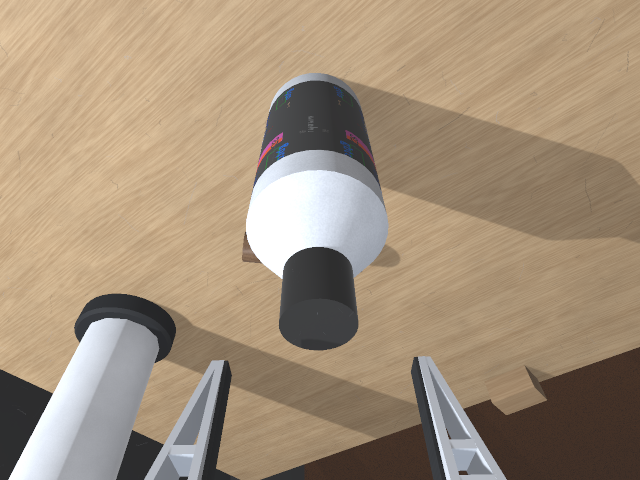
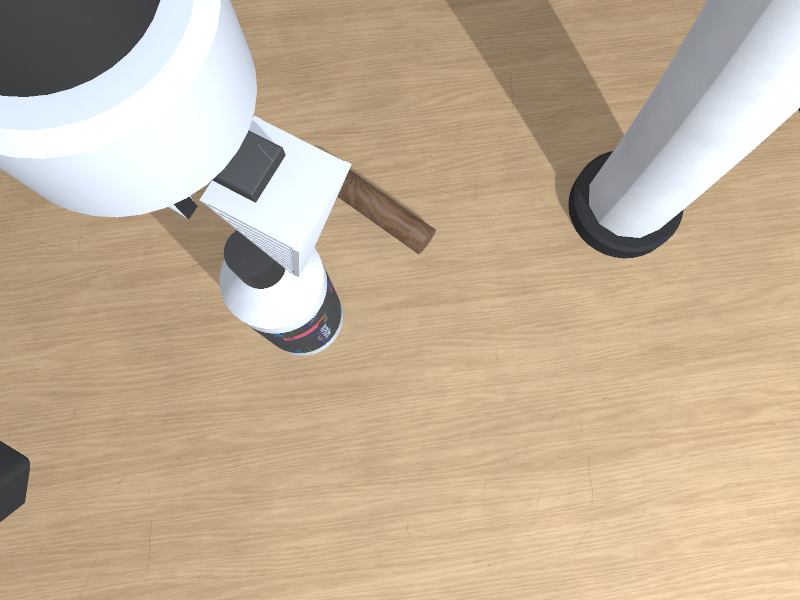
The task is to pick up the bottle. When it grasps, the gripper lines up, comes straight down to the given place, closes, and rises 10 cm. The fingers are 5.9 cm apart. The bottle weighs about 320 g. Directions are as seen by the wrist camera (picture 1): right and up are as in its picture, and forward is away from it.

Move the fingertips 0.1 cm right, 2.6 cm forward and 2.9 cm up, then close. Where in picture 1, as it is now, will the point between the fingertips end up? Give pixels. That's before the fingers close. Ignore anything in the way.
(324, 271)

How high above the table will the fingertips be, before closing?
15.5 cm

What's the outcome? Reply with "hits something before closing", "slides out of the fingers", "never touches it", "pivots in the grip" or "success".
success

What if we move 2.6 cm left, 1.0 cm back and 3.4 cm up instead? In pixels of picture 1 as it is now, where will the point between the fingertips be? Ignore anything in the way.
(233, 264)
